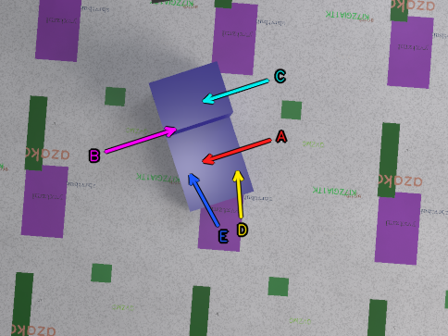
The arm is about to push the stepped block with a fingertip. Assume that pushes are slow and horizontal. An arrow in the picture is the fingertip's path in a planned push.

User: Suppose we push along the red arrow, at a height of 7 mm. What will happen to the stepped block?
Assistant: It slides, and turns clockwise by about 35° (seen from above).
